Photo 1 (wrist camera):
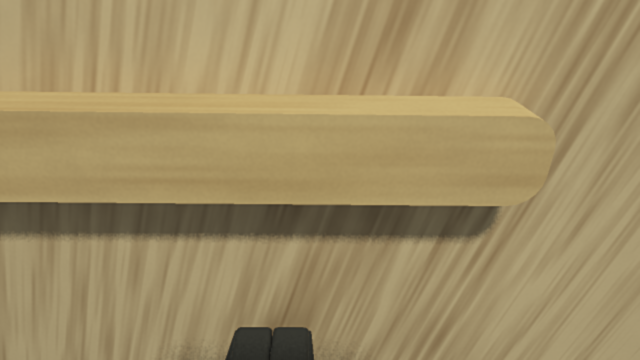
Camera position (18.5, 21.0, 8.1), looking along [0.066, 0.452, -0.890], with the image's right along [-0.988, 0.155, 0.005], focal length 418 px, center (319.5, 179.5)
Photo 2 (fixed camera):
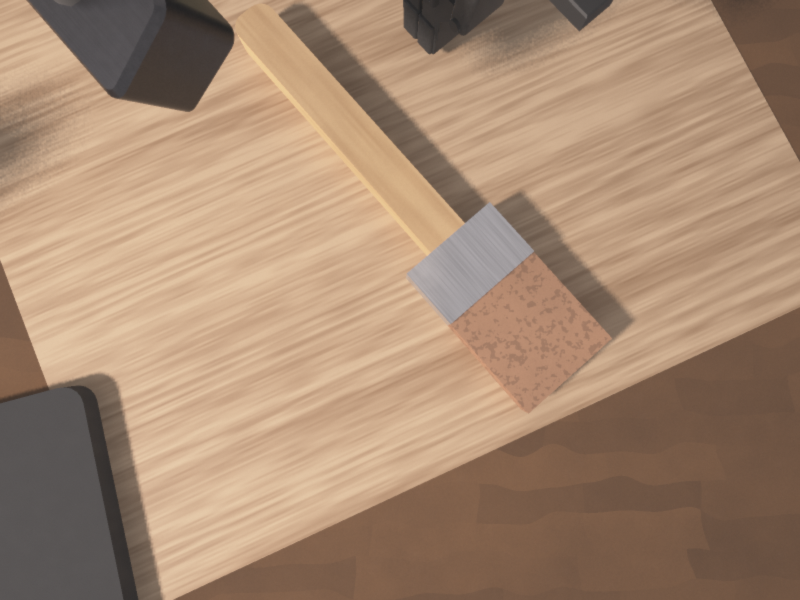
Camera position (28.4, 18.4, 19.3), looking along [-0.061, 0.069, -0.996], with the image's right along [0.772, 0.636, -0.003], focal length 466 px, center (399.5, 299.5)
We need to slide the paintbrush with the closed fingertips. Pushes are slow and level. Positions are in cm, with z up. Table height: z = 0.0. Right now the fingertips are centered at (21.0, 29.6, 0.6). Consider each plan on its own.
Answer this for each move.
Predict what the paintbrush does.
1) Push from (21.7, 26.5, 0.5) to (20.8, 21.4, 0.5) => It slides, and turns counterclockwise by about 25° (seen from above).
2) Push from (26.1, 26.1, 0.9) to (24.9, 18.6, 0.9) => It slides, and turns counterclockwise by about 25° (seen from above).
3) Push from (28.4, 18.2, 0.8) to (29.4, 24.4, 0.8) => It slides, and turns counterclockwise by about 25° (seen from above).
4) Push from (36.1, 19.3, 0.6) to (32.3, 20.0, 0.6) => It slides along with almost no turn.
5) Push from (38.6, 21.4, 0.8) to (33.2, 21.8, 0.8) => It slides along with almost no turn.
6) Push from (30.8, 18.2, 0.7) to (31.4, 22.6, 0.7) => It slides, and turns counterclockwise by about 15° (seen from above).
